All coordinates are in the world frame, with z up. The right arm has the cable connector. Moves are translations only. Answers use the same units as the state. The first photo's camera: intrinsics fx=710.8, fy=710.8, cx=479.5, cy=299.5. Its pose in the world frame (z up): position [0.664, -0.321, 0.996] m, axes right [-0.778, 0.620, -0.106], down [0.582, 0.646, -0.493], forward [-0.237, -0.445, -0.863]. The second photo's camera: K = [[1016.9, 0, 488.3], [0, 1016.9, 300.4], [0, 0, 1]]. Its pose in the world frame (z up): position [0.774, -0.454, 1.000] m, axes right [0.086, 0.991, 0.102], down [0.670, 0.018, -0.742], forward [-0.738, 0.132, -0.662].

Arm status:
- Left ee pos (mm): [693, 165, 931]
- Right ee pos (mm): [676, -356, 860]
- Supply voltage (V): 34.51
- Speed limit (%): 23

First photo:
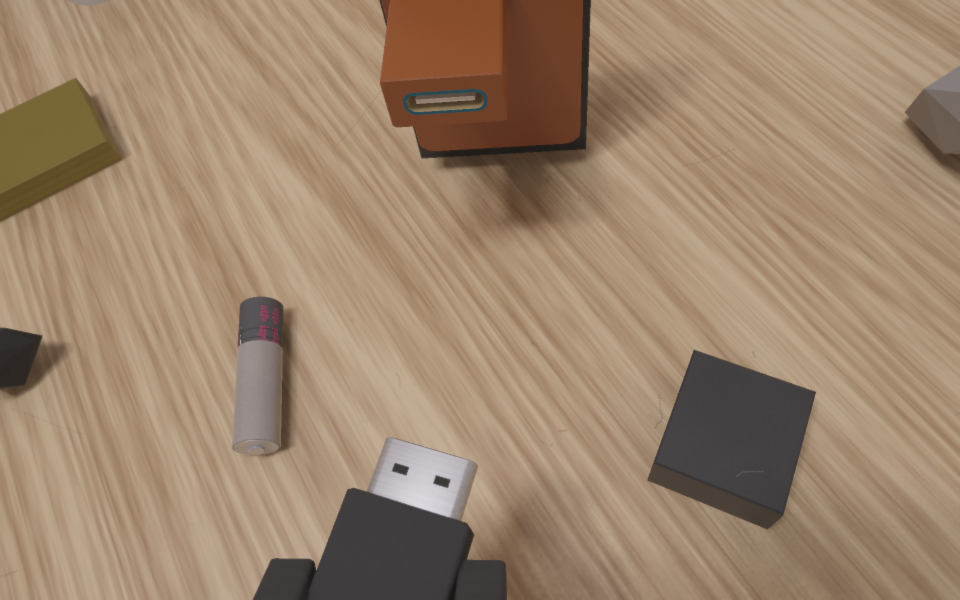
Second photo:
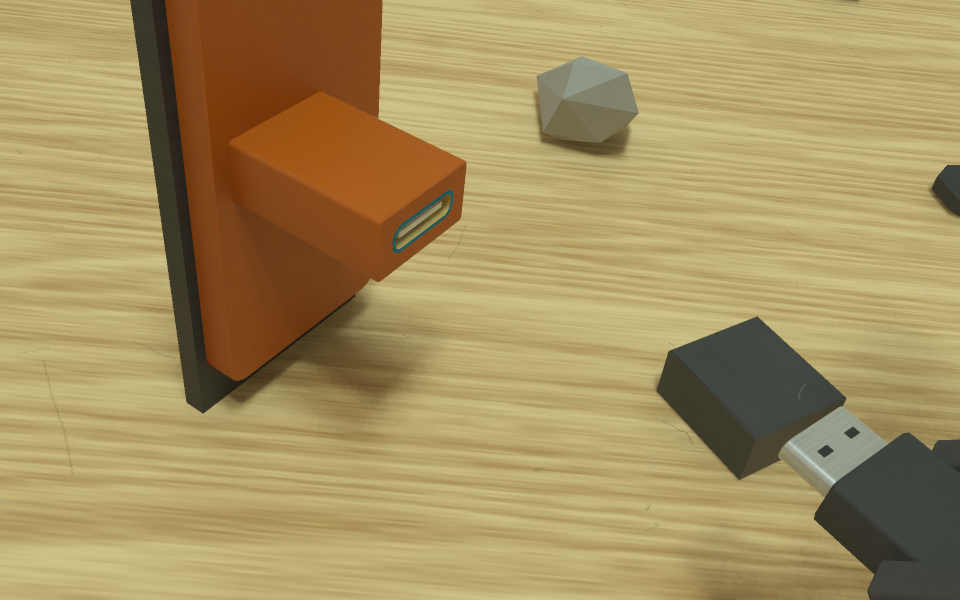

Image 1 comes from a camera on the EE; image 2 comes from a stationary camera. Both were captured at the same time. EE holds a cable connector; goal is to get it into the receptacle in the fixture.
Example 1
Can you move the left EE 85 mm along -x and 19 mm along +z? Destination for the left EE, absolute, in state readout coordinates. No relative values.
[608, 165, 950]
